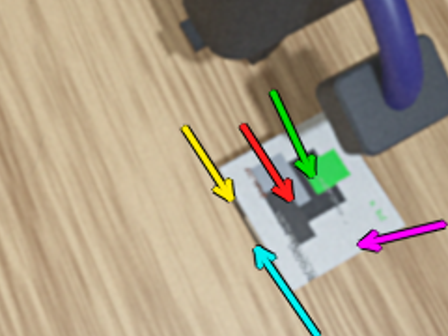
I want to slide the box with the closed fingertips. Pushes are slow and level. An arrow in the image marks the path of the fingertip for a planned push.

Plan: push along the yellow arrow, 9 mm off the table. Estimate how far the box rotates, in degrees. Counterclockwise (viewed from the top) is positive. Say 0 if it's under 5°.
13
